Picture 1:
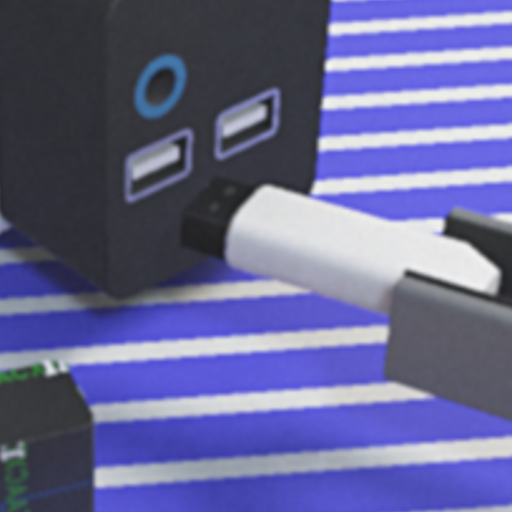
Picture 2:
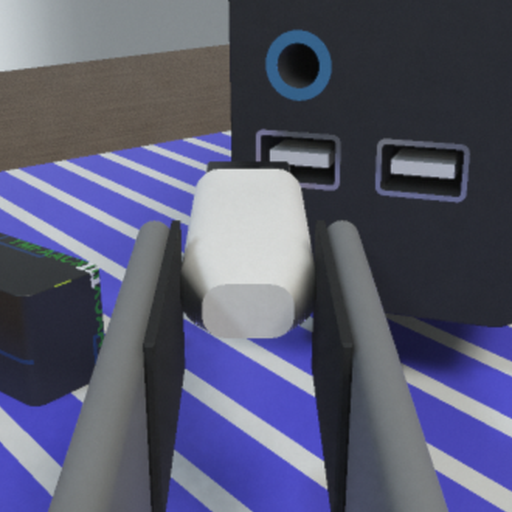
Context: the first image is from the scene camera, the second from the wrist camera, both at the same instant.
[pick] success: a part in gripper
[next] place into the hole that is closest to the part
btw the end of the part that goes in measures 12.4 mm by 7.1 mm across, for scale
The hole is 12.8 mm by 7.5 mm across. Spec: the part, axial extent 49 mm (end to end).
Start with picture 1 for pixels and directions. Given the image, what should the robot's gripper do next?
Tilt the part's back end 14 degrees down in the image and 15 degrees toward the camera, pivoting on its tip. Shift the part 2.8 mm up in the image and 2.1 mm away from the camera. Then push it straight in.
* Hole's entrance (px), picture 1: [158, 165]
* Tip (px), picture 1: [198, 210]
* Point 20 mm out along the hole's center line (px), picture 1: [240, 216]
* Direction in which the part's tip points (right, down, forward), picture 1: [-0.85, -0.31, 0.43]
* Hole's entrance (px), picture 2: [297, 160]
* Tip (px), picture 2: [248, 184]
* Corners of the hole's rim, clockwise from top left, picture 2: [260, 134], [335, 140], [334, 185], [260, 179]
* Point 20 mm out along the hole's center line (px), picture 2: [255, 193]
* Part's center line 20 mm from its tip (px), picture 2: [248, 225]
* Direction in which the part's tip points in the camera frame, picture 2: [0.00, -0.41, 0.91]
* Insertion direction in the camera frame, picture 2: [0.35, -0.39, 0.85]
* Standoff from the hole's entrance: 13.7 mm
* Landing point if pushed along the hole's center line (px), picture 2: [277, 161]
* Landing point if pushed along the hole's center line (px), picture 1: [143, 175]
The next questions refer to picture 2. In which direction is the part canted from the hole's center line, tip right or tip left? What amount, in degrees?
21 degrees left
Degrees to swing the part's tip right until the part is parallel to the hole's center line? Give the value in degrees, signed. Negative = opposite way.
21
